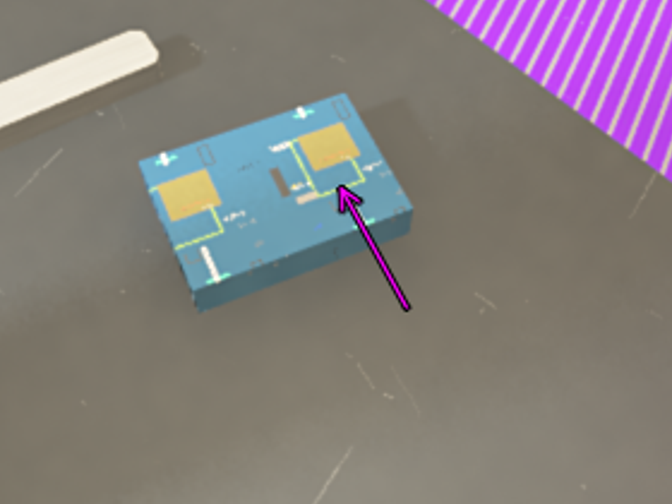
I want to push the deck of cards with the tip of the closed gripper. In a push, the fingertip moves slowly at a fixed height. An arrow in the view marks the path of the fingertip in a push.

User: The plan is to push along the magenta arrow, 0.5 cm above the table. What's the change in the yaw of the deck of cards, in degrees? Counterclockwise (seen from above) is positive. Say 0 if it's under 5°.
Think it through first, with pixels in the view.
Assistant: The push goes from (406, 307) to (341, 189).
In the view, it goes mostly up.
The center of mass is at (275, 197). Projected to the push's height, it's at (275, 203).
The push's line passes right of the center of mass.
Pushing up, right of the center of mass, turns it counterclockwise.
Answer: 27
